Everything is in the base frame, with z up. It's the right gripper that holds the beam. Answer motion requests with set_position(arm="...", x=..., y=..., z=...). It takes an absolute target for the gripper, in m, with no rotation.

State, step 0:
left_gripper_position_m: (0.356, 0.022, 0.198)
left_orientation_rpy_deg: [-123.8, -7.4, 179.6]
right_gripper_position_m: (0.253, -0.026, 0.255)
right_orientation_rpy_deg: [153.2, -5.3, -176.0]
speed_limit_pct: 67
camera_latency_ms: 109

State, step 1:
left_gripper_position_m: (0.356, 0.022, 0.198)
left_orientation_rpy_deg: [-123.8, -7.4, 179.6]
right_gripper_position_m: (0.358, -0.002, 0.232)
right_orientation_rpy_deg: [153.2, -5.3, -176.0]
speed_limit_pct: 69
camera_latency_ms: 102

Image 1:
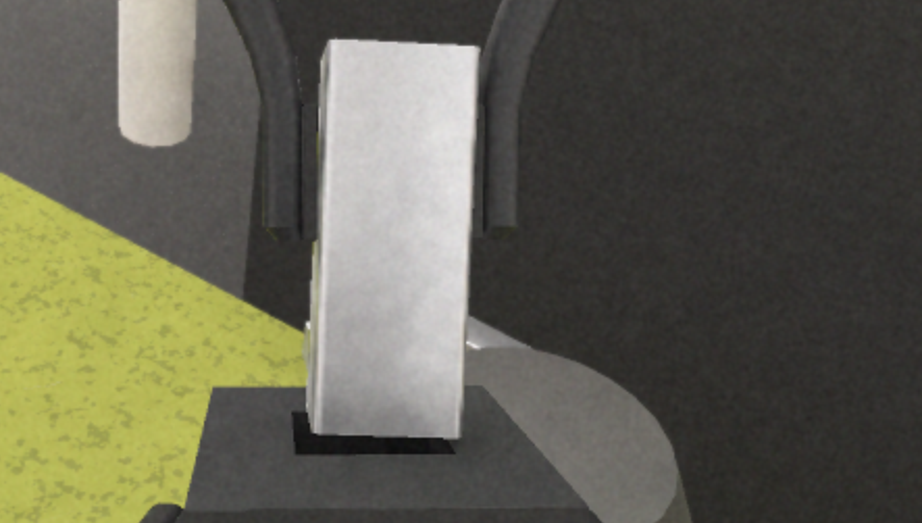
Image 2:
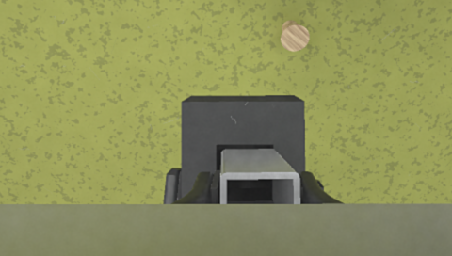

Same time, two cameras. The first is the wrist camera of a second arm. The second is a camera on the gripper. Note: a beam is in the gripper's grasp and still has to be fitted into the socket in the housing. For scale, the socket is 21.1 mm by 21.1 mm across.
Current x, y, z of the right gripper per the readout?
(0.358, -0.002, 0.232)
